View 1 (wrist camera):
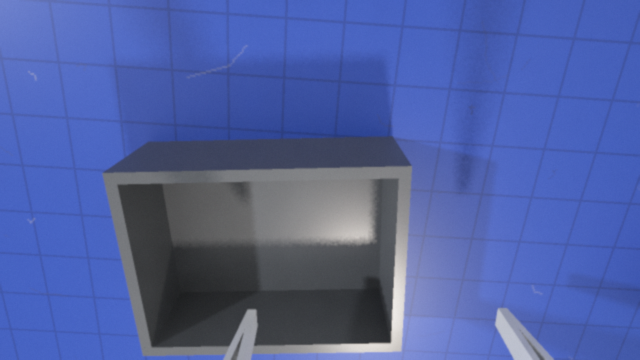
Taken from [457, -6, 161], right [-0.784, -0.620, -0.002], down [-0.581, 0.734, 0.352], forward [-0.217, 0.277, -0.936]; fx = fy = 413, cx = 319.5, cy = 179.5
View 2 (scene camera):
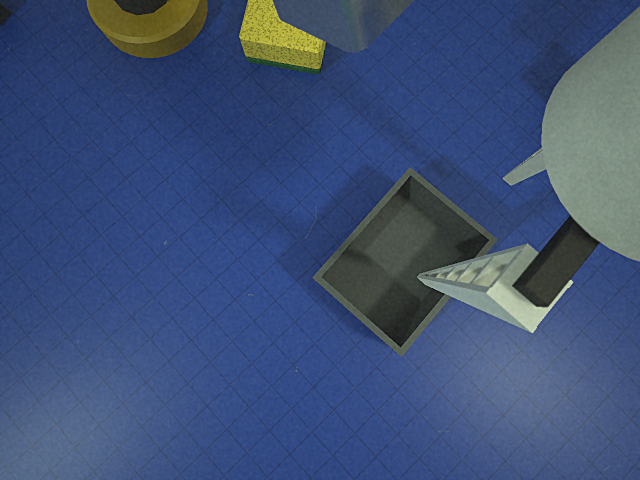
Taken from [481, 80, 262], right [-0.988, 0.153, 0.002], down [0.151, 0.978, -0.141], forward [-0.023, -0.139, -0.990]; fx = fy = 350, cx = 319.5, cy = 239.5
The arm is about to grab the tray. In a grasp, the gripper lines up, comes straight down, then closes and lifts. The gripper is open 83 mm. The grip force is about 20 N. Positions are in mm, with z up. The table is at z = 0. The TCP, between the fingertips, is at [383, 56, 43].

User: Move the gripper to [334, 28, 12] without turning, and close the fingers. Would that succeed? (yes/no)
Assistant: no
